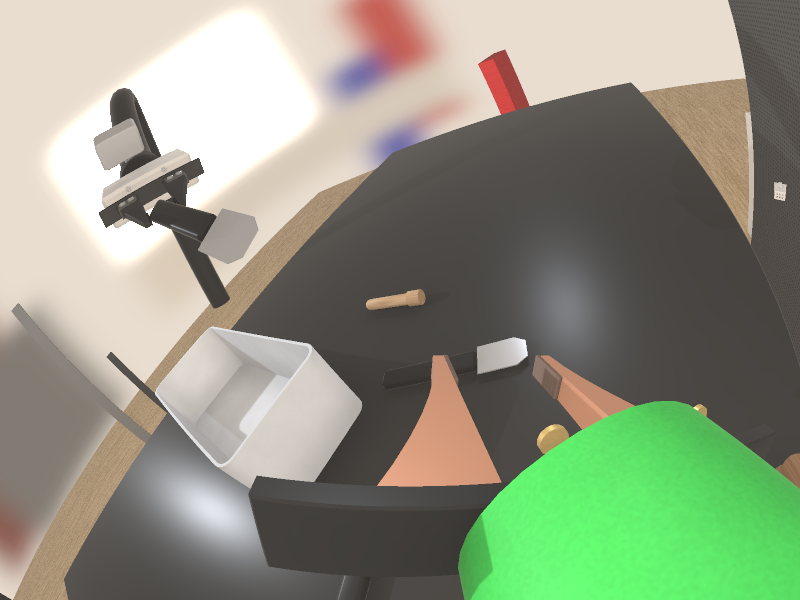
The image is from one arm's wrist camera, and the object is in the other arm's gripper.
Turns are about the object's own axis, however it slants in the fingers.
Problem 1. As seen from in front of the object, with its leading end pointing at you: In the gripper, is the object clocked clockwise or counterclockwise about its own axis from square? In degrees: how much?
counterclockwise, 27.7°
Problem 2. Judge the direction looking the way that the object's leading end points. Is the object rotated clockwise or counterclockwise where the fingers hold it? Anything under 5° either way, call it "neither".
clockwise
